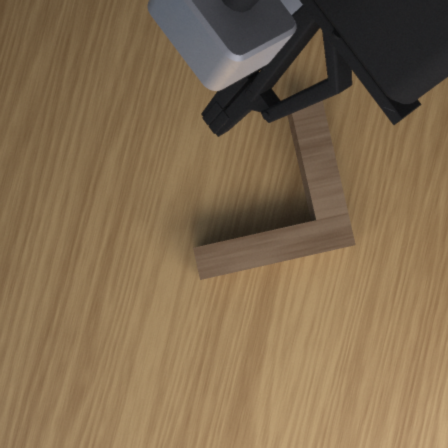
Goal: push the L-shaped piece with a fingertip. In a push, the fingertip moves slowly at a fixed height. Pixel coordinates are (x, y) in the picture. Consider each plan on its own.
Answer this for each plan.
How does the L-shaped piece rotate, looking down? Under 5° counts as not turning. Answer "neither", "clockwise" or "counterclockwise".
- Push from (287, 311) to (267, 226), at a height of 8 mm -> clockwise
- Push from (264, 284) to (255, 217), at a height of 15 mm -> clockwise
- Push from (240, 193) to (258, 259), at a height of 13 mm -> counterclockwise
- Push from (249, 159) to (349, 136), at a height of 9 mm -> clockwise
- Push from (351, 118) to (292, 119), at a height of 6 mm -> counterclockwise
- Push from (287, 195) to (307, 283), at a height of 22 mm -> neither
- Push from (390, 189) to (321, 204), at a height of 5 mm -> neither
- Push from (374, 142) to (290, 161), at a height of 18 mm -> counterclockwise
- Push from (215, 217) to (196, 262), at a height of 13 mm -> counterclockwise
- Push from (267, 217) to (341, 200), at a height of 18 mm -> neither
